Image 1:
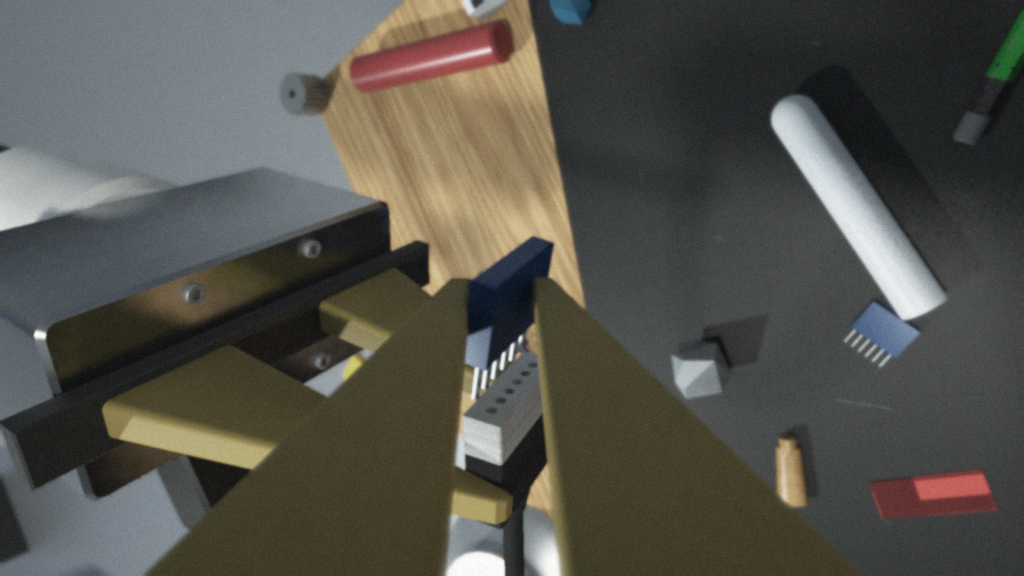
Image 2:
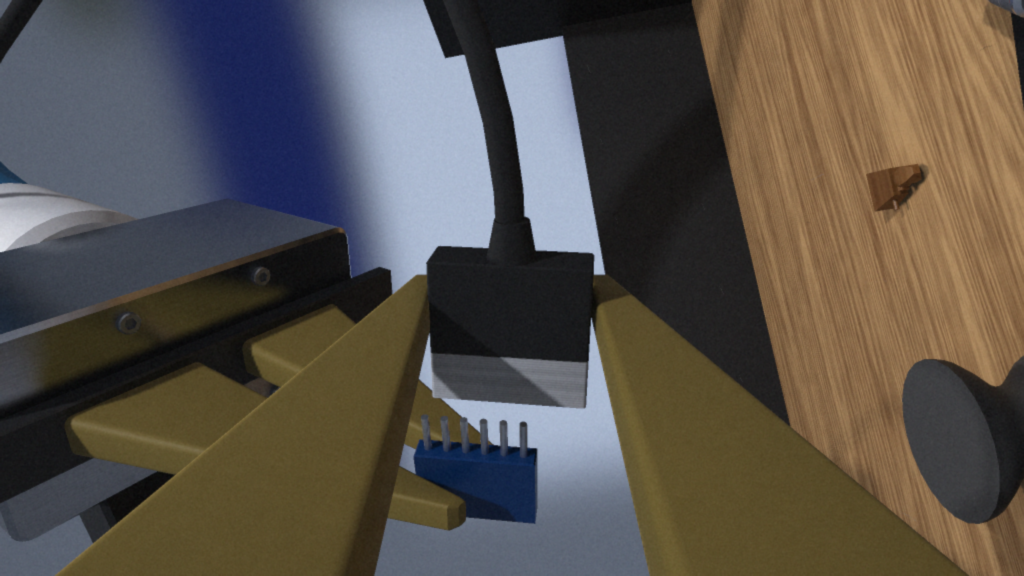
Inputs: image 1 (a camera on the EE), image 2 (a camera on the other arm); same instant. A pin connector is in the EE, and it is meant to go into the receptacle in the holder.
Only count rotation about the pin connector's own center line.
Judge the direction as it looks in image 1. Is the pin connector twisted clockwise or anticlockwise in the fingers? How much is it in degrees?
27° clockwise
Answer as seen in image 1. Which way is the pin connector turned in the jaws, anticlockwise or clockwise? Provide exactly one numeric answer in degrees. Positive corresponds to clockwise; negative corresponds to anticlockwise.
27
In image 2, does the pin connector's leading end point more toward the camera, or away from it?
Toward
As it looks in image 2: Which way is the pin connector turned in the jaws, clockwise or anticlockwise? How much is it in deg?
27° anticlockwise
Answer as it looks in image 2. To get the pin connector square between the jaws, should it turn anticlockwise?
No
